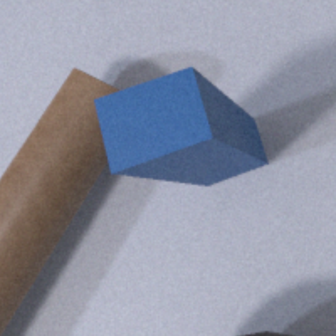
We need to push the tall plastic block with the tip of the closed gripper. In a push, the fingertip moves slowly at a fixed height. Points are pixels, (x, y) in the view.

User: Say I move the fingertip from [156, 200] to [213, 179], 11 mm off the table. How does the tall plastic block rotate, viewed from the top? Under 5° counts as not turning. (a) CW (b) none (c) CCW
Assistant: c
